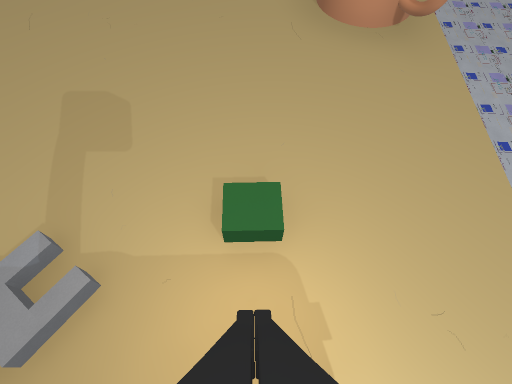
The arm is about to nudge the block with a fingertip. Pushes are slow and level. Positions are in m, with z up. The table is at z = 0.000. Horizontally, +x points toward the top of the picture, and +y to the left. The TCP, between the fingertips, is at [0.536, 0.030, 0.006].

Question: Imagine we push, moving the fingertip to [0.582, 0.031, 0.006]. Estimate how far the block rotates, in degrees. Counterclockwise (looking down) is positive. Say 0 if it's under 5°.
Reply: 0

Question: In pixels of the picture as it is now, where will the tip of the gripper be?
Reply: [252, 227]
